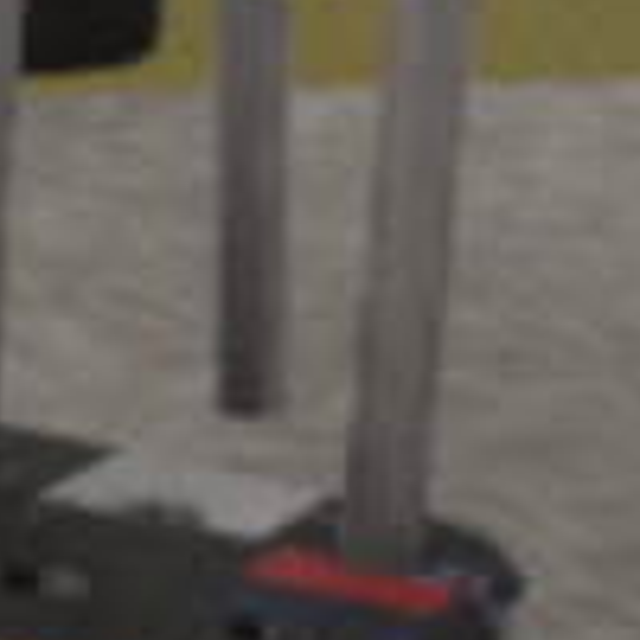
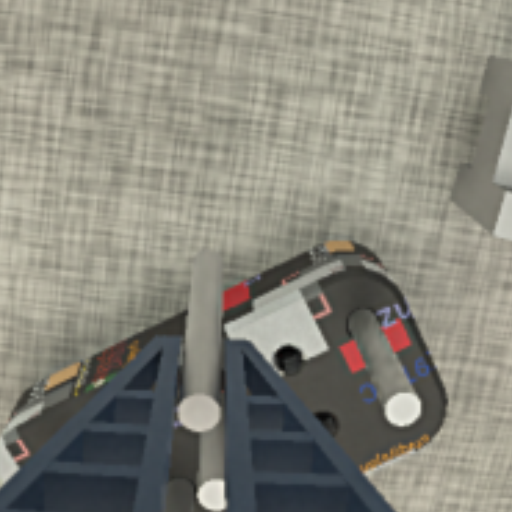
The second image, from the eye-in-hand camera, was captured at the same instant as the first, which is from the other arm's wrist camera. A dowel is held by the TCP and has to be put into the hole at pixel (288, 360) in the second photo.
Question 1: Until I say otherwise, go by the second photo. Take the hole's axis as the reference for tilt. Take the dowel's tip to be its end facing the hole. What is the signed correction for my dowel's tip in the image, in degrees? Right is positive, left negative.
-2°
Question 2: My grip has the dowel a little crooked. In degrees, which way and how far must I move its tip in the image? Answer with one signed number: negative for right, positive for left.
2°
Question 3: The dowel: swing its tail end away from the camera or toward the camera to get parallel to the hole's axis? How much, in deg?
5° toward
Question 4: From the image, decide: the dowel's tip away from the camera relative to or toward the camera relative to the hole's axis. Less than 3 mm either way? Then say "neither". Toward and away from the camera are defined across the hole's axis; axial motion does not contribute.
toward
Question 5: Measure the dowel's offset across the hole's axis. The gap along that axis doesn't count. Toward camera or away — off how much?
24 mm toward the camera.
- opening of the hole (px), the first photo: (162, 509)
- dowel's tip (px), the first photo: (252, 406)
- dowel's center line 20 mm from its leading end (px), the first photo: (250, 175)
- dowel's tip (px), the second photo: (207, 263)
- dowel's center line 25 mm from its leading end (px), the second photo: (205, 311)
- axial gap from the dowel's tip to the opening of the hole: 0 mm
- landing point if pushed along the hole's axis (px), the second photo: (207, 263)
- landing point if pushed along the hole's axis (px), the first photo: (252, 411)
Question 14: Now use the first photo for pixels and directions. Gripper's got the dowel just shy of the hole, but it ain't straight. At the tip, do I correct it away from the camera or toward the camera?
Toward
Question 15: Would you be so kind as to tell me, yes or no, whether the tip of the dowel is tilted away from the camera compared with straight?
Yes
